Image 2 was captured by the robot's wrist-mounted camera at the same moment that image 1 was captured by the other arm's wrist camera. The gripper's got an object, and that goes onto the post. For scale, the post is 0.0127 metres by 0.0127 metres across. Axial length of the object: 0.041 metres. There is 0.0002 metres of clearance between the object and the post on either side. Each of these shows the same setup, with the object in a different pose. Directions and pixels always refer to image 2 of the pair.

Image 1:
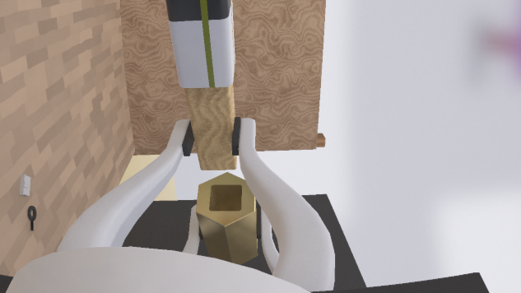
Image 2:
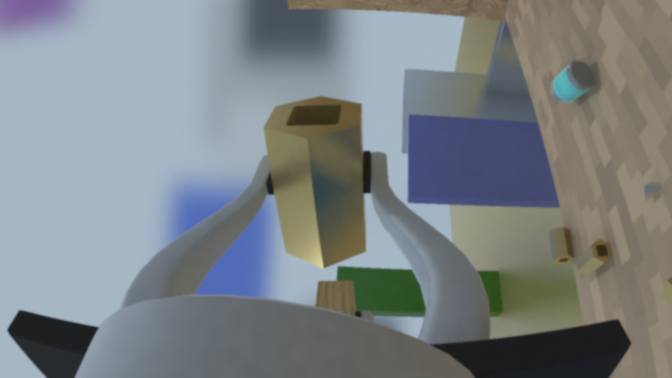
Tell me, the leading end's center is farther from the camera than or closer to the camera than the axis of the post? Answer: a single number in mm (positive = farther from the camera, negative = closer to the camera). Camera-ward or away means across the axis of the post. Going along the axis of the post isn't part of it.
0.0
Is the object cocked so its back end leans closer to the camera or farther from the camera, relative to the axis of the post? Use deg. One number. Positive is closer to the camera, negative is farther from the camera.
0.0
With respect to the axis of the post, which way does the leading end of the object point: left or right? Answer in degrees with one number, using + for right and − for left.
0.0
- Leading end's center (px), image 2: (327, 237)
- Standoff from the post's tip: 25.7 mm

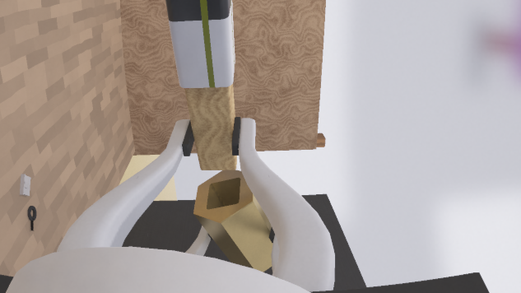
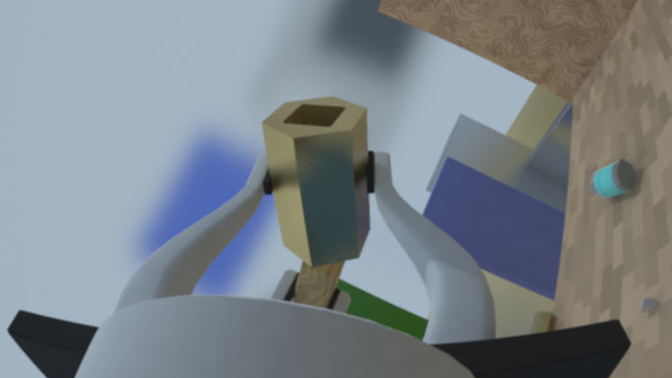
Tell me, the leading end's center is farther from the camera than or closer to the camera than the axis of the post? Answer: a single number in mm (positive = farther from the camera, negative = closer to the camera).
-5.6
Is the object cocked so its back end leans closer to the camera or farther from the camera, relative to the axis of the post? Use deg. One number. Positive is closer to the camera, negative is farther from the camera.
3.4
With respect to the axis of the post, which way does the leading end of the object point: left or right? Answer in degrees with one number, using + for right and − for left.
18.1
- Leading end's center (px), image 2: (327, 237)
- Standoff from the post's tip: 14.5 mm

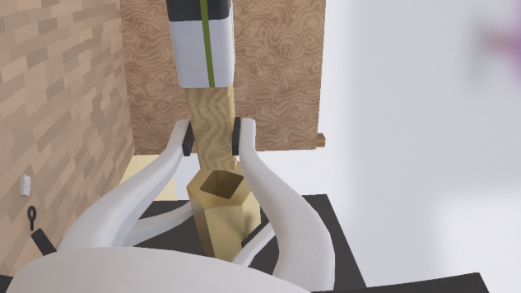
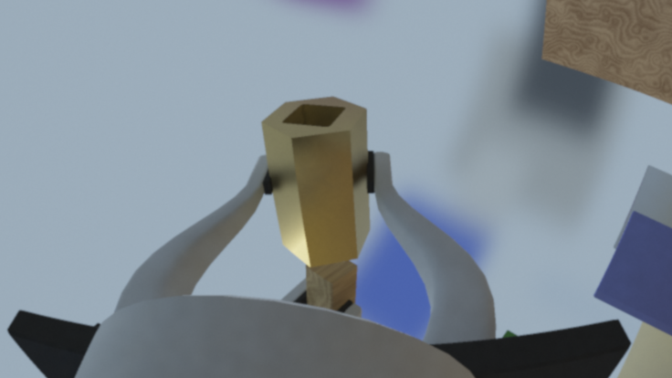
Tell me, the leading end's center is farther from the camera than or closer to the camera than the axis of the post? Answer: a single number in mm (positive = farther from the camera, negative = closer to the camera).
-1.8
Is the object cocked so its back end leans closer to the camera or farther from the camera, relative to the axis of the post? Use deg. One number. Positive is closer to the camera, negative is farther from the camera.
4.8
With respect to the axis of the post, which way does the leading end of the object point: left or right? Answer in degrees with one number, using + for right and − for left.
5.9
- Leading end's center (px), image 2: (327, 237)
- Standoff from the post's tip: 12.6 mm

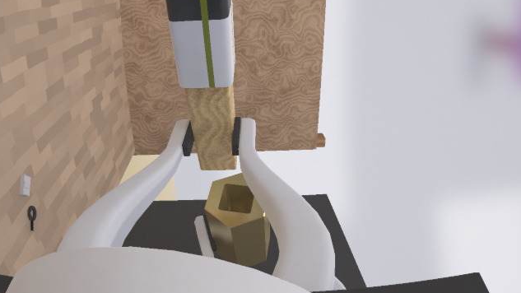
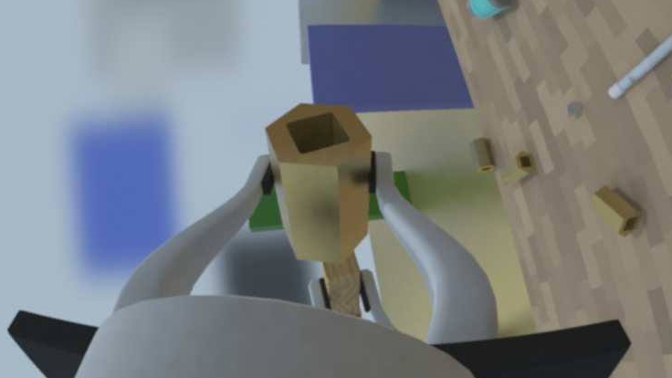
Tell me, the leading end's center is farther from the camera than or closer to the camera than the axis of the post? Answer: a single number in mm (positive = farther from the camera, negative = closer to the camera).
-3.0
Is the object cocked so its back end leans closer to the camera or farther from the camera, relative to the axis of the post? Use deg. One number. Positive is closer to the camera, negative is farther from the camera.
0.1
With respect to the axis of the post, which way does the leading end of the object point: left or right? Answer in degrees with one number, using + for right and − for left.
0.5
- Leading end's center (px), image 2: (324, 231)
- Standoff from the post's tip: 23.0 mm
